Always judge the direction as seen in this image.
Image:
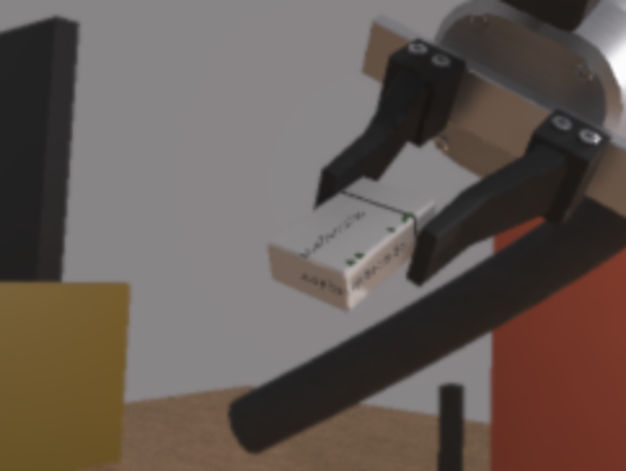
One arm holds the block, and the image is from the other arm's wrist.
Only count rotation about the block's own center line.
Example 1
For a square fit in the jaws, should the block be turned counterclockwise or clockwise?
clockwise

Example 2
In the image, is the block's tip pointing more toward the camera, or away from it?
toward

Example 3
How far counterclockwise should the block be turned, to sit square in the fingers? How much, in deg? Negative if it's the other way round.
-18
